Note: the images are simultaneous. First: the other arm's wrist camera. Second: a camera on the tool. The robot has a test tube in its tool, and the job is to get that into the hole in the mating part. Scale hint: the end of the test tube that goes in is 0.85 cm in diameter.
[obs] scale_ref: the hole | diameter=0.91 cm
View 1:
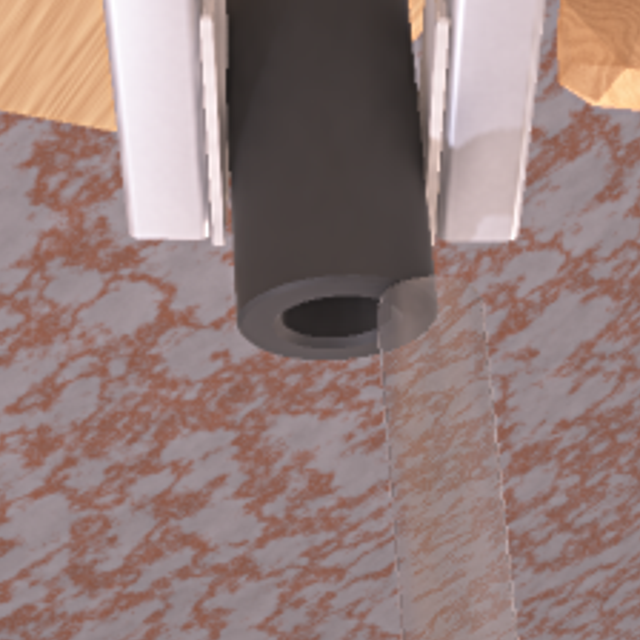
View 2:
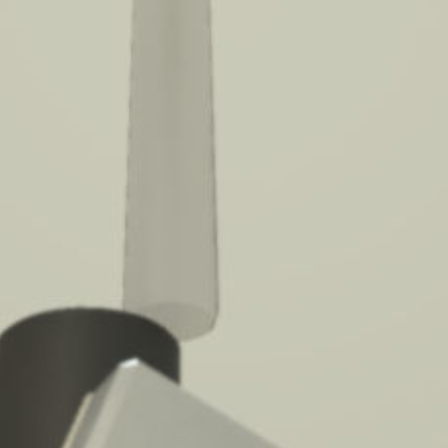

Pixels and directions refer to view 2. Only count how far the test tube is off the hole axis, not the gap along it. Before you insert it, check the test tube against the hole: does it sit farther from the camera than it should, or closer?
Closer
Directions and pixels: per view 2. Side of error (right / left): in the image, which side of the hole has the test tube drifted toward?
Right
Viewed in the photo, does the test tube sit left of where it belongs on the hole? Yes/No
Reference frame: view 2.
No
